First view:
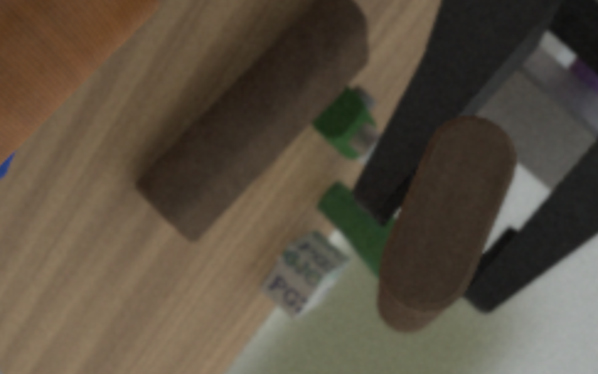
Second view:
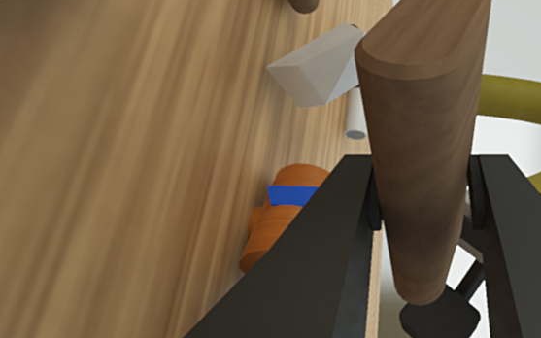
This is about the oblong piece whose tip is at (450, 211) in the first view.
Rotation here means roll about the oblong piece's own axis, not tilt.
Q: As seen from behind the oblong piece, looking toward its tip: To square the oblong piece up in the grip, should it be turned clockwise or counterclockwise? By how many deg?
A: Counterclockwise, 18°

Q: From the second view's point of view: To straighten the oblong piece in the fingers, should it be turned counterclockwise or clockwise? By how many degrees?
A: Counterclockwise, 18°

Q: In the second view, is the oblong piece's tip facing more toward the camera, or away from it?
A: Away

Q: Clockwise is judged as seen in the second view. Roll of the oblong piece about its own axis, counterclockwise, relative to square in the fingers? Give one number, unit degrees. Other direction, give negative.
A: -18

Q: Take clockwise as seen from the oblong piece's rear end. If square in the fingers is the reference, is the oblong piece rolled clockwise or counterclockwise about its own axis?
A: Clockwise
